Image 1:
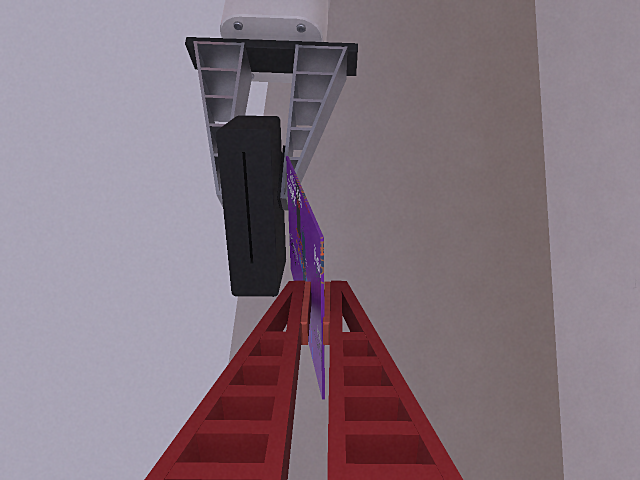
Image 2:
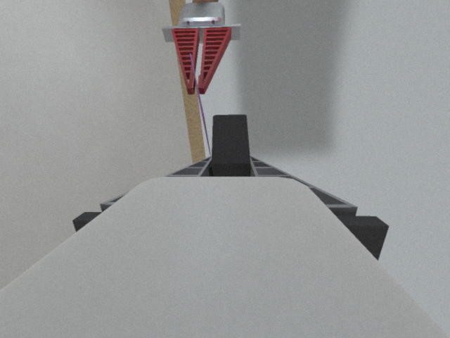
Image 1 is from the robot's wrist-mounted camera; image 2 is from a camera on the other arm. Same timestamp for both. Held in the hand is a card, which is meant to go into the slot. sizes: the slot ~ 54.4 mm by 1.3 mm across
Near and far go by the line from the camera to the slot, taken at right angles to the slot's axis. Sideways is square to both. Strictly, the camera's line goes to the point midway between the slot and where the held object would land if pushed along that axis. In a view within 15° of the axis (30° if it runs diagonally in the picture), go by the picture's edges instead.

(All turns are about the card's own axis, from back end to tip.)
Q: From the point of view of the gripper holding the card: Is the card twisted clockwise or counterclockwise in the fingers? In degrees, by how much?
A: 0 degrees
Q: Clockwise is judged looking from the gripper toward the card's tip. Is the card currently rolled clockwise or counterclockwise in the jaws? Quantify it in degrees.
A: 0 degrees
